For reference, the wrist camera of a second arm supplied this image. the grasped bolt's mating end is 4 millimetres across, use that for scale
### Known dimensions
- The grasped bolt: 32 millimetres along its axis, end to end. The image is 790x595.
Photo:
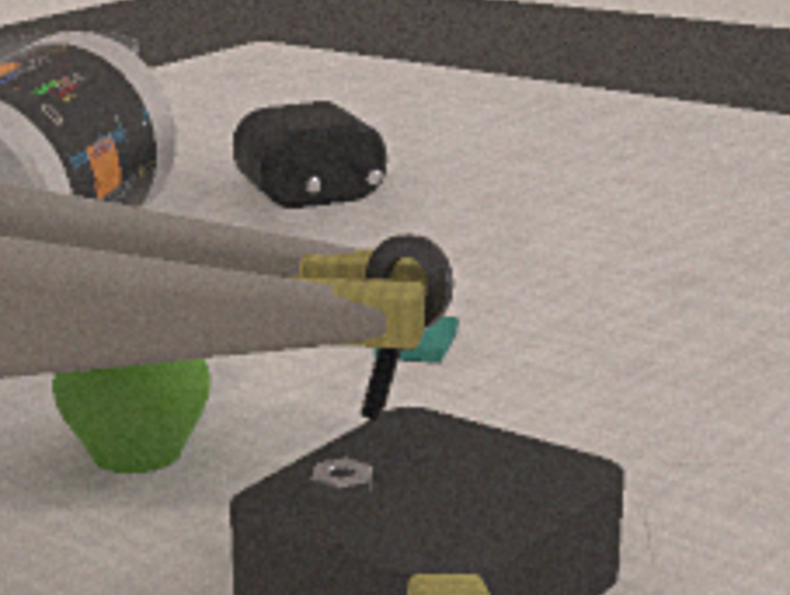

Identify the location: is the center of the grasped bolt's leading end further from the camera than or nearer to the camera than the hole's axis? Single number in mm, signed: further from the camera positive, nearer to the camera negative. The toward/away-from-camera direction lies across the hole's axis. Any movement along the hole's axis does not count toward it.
-1.8
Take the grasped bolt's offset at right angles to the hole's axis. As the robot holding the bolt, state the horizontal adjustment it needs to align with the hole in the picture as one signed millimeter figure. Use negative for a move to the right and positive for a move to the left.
+5.0 mm
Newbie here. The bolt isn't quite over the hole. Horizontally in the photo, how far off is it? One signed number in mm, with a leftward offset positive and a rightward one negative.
-5.0 mm
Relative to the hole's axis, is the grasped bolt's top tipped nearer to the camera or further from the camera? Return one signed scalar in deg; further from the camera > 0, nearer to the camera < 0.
2
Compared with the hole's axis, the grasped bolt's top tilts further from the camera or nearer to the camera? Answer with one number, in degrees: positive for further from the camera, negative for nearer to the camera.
2
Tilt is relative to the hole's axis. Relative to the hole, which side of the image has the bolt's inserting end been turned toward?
Left
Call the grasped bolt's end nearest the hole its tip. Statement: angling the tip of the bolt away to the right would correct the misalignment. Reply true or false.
true
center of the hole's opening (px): (341, 471)
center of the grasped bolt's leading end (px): (370, 416)
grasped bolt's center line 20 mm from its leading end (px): (402, 306)
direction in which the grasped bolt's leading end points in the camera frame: [-0.21, 0.89, 0.41]
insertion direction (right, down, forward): [0.06, 0.90, 0.42]
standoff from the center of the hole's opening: 11.0 mm
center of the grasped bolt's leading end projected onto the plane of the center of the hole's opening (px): (371, 475)
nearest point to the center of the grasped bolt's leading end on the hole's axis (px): (340, 412)
